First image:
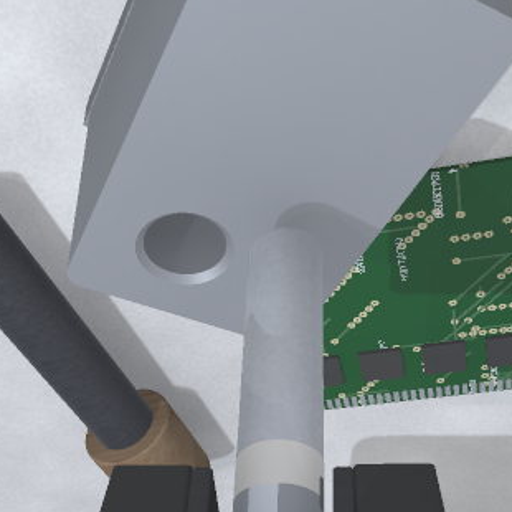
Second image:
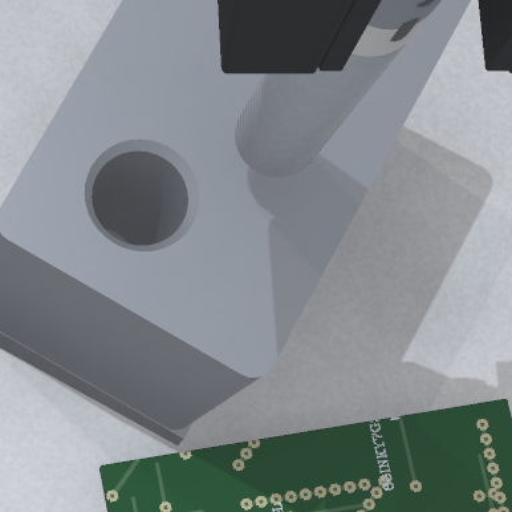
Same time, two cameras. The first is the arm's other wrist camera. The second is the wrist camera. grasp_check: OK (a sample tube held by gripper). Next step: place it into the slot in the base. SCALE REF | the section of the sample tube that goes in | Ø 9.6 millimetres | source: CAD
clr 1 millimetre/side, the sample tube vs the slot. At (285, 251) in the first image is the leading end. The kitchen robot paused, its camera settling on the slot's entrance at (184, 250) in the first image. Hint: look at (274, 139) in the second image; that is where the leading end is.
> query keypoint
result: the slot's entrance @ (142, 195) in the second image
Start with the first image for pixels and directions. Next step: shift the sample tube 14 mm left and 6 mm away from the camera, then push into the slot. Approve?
No. Tilt the sample tube's rear end 4° right, pivoting on its leading end. Then make that move, and push it straight in.
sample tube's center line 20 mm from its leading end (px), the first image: (282, 373)
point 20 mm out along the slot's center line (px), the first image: (181, 361)
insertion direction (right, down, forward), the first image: [-0.05, -0.79, 0.61]
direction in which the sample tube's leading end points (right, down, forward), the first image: [0.02, -0.81, 0.59]
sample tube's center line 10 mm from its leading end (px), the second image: (299, 104)
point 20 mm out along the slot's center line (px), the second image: (184, 126)
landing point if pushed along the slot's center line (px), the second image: (257, 160)
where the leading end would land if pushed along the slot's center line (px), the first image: (283, 218)

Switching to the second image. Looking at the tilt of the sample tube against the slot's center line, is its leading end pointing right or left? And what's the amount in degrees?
4° right

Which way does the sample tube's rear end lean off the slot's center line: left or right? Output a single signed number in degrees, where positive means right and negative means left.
-4
